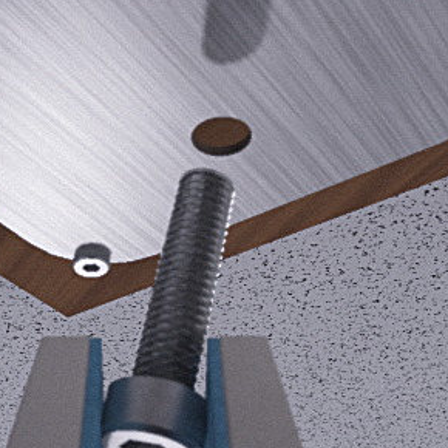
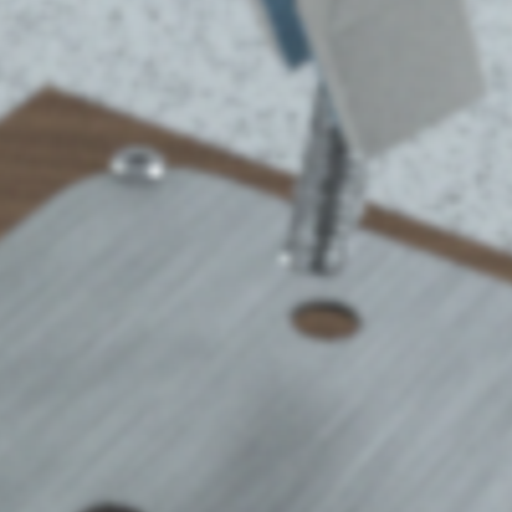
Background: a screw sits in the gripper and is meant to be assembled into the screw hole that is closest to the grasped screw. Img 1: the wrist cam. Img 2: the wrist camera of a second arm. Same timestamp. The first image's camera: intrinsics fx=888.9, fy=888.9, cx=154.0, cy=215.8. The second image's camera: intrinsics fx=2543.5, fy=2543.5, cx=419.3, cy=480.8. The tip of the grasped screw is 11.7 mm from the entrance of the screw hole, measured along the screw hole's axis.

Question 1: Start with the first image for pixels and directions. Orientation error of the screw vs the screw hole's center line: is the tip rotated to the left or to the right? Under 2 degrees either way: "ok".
right

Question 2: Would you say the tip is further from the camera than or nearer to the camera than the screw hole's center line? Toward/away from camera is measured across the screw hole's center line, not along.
nearer
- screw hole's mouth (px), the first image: (221,137)
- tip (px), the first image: (207,184)
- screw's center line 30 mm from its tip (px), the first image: (163,381)
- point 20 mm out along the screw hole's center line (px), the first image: (227,249)
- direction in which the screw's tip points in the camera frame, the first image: [0.21, -0.80, 0.56]
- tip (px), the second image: (314,257)
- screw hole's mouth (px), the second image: (325,320)
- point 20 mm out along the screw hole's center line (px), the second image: (337,181)
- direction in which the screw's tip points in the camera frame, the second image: [-0.19, 0.64, 0.74]
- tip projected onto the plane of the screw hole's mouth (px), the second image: (308,338)
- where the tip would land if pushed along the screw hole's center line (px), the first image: (204,121)

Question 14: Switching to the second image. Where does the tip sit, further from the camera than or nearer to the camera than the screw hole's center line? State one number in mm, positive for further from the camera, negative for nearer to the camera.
-4

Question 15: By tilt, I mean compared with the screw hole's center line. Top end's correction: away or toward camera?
away

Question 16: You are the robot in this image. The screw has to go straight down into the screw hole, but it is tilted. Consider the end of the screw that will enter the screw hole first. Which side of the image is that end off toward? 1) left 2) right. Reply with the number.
1
